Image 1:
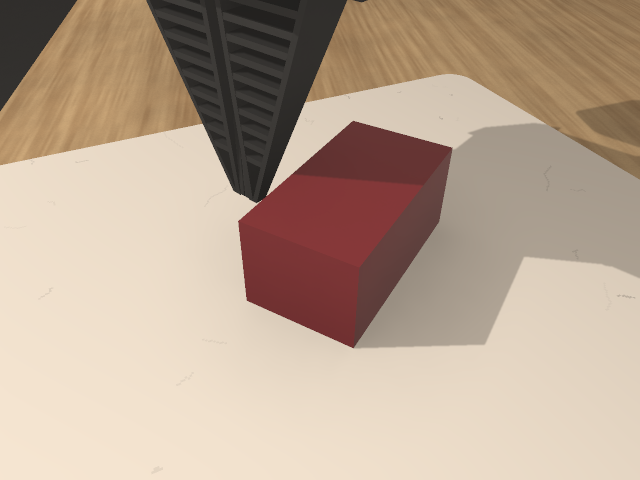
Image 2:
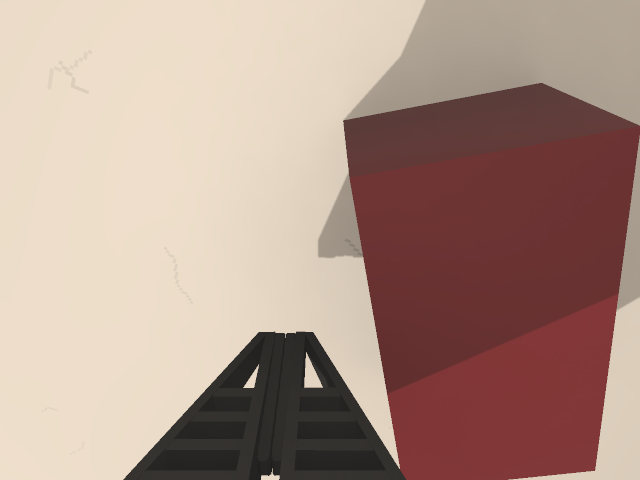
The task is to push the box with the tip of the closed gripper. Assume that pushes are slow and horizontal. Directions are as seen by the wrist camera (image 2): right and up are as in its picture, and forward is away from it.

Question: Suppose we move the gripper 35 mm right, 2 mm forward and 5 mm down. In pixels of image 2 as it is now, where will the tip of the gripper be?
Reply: [442, 362]

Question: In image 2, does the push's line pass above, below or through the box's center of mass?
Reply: Below it

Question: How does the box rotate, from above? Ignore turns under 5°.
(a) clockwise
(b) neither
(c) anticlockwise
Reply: c

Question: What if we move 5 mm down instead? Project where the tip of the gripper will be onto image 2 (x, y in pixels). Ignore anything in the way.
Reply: [286, 362]

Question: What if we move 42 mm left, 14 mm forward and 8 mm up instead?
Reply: [121, 294]

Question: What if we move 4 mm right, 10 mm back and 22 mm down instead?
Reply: [301, 460]
